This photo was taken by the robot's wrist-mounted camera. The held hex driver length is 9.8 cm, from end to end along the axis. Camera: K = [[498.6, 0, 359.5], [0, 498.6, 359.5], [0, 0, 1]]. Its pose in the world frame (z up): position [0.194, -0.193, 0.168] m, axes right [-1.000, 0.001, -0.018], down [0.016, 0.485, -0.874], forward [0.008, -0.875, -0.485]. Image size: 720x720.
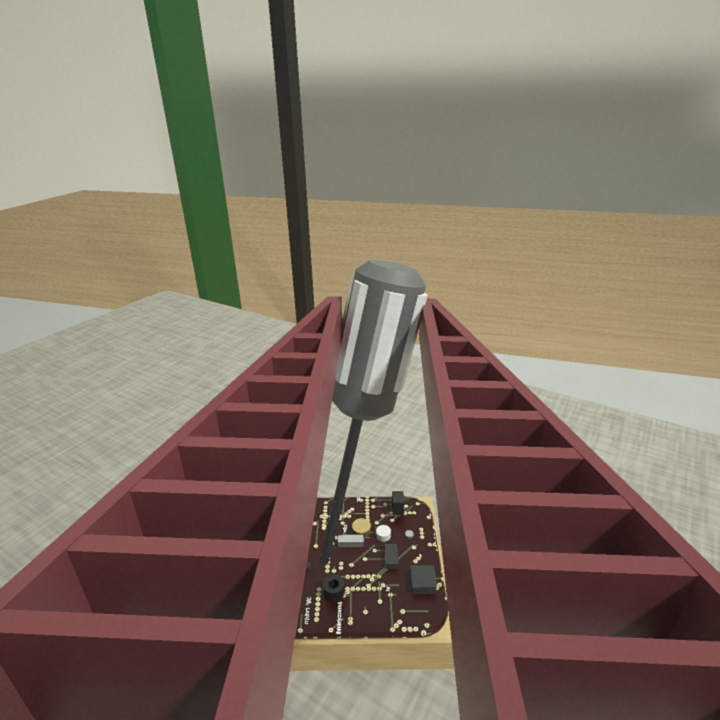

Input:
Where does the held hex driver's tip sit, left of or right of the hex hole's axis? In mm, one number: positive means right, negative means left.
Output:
-3
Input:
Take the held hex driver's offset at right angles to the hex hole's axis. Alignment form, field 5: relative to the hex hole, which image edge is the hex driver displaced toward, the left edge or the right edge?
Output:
Left edge
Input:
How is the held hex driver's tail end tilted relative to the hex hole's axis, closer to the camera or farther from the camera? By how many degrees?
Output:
Farther, 7.4°
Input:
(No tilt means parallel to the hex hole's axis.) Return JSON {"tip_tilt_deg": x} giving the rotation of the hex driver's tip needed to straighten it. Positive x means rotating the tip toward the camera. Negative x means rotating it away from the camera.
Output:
{"tip_tilt_deg": -7.4}
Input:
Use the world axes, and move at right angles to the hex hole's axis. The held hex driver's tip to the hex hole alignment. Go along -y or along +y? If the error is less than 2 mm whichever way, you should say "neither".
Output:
neither
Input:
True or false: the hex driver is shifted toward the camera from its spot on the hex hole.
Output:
False
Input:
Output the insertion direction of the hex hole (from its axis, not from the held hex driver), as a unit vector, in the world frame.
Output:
[0.00, 0.00, -1.00]
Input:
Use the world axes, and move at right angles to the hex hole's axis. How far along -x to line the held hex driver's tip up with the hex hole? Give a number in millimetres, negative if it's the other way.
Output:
+3
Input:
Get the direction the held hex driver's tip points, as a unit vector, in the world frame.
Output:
[0.23, 0.15, -0.96]
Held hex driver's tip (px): [324, 561]
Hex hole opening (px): [333, 583]
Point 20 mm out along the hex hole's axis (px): [330, 541]
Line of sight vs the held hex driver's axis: 48.1°
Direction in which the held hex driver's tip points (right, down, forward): [-0.21, 0.92, 0.33]
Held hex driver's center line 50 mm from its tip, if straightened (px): [314, 439]
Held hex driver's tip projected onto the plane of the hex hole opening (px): [325, 581]
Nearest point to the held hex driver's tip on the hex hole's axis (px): [332, 564]
